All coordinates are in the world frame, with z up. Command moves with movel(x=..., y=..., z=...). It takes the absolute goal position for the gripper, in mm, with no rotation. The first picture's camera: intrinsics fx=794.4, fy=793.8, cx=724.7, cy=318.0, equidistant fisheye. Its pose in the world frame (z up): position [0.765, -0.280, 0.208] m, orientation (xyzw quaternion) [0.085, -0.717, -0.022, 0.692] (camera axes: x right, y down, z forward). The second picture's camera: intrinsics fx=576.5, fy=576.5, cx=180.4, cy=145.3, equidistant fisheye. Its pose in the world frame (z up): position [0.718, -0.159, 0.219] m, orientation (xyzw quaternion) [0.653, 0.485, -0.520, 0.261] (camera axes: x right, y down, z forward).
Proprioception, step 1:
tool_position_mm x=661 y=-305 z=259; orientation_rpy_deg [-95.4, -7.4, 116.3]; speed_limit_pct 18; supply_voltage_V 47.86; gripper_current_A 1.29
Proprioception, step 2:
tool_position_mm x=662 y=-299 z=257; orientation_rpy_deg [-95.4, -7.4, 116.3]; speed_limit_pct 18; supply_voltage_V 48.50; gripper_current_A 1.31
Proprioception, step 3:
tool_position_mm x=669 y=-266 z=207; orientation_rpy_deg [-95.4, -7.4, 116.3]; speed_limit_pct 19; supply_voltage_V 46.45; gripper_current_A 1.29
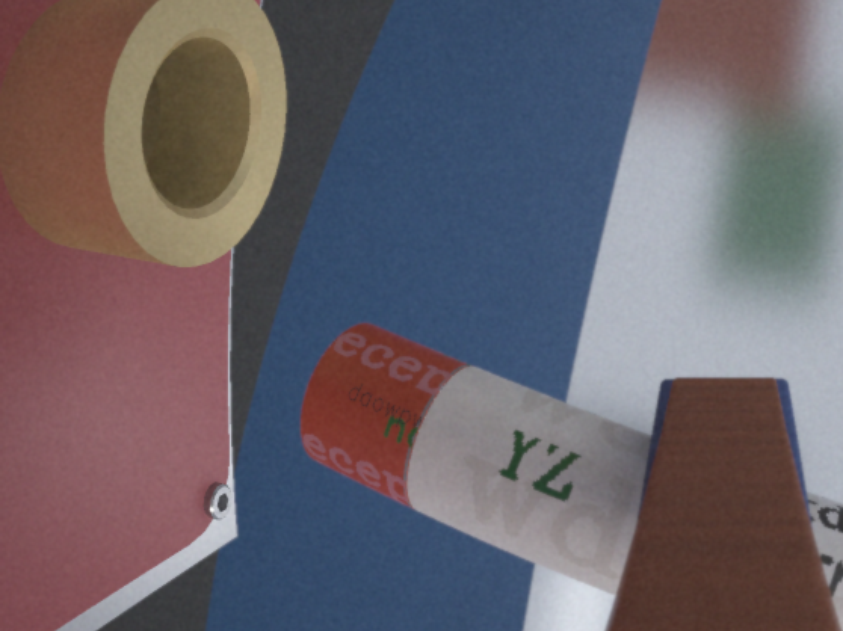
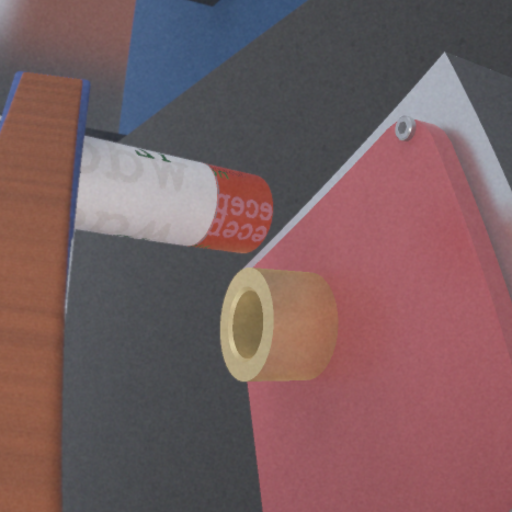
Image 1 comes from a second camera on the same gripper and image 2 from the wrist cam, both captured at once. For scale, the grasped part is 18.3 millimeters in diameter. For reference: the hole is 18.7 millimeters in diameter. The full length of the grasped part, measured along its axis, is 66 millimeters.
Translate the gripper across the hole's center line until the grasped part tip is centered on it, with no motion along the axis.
movel(x=691, y=-292, z=207)
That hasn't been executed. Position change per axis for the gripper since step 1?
x=8 y=39 z=-52
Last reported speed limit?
19%
